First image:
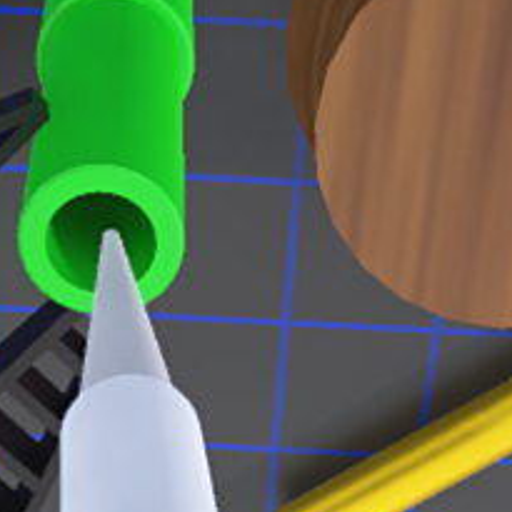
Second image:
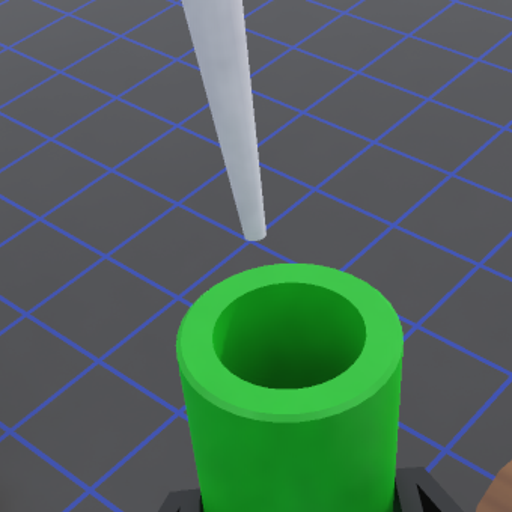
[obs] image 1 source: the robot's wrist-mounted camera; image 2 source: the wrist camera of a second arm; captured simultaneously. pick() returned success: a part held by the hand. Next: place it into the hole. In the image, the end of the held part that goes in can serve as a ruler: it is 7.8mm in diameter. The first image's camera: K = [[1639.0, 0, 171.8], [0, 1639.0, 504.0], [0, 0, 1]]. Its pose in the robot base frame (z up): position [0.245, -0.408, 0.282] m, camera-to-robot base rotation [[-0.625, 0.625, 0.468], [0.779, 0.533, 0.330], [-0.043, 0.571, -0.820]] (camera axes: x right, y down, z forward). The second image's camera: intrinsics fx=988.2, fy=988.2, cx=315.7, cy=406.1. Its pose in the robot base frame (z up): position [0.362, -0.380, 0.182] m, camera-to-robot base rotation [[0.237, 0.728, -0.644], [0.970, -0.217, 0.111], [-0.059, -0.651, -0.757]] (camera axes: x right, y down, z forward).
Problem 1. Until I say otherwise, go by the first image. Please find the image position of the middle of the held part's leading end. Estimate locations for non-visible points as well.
[111, 237]
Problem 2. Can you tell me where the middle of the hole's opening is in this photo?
[100, 243]
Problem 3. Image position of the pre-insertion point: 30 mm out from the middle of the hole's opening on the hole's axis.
[88, 401]
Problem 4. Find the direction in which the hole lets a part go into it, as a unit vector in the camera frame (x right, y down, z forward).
[0.00, -0.58, 0.81]
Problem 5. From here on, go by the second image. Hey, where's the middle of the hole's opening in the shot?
[289, 333]
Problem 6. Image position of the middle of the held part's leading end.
[255, 235]
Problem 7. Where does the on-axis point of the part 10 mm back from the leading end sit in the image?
[230, 100]
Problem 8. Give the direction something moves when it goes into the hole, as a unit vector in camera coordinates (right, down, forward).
[0.02, 0.67, 0.74]
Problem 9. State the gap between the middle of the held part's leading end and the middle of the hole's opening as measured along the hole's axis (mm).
6.4 mm
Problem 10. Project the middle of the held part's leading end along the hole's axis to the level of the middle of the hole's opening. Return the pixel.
[261, 302]
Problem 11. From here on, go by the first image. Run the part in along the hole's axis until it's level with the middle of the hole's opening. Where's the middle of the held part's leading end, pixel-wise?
[113, 208]
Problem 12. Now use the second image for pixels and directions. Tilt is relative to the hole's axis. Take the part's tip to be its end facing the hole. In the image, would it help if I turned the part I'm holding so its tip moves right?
No
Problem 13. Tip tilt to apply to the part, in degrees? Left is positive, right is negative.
+5°
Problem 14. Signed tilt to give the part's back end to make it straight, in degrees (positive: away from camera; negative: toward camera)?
-10°
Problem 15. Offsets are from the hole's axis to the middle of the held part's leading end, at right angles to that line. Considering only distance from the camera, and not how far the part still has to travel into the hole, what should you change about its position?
Move it closer to the camera
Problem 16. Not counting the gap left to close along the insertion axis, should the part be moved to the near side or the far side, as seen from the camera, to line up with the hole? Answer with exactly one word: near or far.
near
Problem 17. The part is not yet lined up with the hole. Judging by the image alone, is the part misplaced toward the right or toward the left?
Toward the left
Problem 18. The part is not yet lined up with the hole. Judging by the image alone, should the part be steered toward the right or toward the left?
Toward the right
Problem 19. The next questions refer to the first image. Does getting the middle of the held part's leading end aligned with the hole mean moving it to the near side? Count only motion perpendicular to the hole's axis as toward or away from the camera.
No
